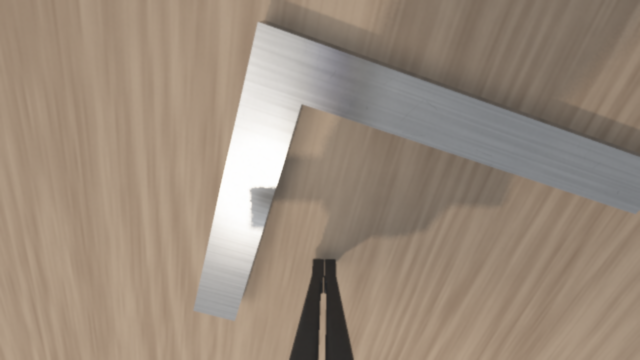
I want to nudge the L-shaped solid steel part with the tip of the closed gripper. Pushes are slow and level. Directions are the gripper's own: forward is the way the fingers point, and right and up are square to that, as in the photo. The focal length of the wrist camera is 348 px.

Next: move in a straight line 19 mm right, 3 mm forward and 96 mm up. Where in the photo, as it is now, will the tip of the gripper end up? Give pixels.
[389, 34]

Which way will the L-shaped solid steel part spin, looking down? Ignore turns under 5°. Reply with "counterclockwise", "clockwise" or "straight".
straight

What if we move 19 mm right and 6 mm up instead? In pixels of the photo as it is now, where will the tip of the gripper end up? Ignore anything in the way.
[368, 255]

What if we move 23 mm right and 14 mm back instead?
[378, 289]

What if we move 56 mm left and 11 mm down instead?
[204, 277]
